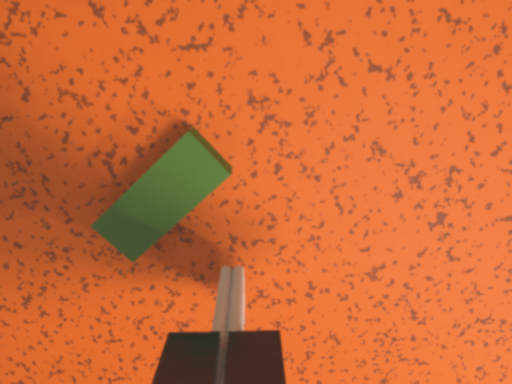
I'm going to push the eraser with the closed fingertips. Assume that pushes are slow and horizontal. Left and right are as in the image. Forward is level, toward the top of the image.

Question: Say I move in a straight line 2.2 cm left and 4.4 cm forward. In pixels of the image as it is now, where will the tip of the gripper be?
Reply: (169, 180)

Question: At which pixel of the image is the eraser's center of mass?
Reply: (162, 196)

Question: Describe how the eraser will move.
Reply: It slides, and turns counterclockwise by about 40° (seen from above).
